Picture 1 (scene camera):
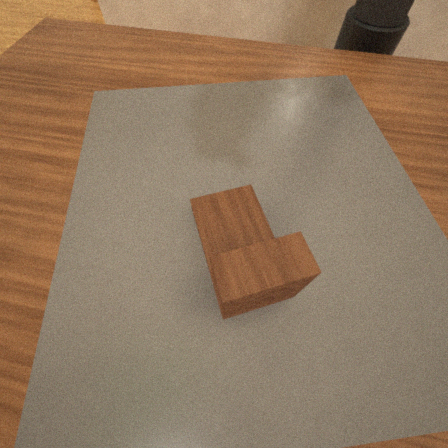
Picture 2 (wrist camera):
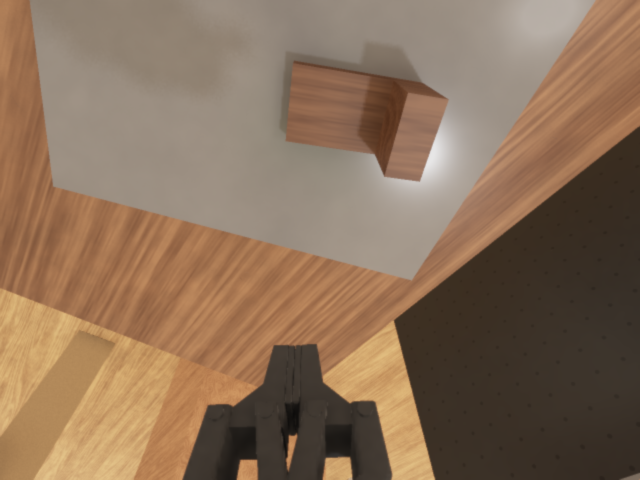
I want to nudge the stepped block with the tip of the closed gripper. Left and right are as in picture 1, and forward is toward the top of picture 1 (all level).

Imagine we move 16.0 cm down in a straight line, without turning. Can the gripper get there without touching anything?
Yes
